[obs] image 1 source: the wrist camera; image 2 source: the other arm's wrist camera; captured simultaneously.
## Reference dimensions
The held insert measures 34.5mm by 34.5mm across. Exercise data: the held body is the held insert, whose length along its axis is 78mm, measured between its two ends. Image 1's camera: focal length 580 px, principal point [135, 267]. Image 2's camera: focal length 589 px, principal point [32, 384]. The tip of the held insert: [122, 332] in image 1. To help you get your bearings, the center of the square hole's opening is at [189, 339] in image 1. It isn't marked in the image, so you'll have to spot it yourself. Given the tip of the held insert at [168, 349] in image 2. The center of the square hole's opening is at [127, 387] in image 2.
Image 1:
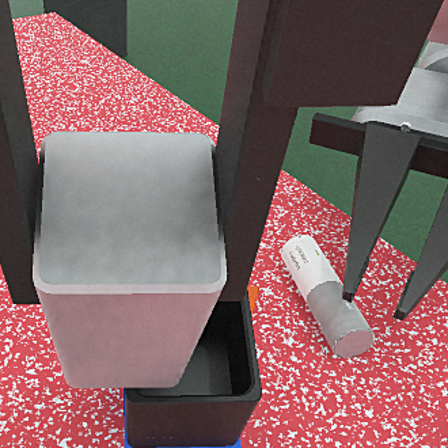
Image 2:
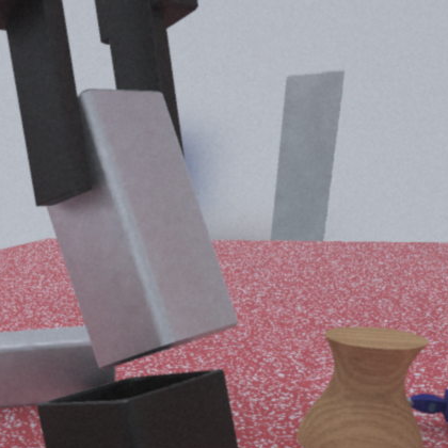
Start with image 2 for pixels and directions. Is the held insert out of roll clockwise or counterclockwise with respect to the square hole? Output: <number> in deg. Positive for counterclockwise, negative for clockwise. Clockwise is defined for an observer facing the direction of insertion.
0
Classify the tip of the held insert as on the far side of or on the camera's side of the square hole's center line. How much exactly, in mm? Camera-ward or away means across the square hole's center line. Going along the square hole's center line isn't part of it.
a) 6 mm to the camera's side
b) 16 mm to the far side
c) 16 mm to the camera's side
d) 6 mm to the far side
b
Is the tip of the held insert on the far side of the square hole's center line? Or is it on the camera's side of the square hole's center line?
Far side
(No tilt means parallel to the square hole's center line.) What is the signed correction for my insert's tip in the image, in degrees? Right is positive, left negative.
-7°
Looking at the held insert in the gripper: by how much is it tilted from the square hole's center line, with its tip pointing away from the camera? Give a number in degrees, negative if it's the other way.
-4
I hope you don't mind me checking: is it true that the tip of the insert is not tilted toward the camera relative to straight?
No
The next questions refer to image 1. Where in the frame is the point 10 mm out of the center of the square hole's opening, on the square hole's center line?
[192, 325]
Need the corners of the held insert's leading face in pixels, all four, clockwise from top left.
[71, 284], [172, 284], [177, 384], [68, 385]
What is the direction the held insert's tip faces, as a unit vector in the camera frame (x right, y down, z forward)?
[-0.04, 0.41, 0.91]
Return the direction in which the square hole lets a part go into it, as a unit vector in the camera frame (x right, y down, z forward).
[0.00, 0.53, 0.85]
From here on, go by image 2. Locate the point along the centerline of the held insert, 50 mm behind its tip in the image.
[119, 201]
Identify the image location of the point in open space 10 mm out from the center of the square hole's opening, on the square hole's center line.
[120, 354]
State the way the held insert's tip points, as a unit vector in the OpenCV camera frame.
[0.31, 0.95, -0.02]
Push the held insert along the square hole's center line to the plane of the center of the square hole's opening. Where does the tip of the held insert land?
[172, 372]
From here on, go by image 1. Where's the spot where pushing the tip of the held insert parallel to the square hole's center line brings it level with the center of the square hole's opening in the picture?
[123, 343]
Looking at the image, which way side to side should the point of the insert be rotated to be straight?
Right
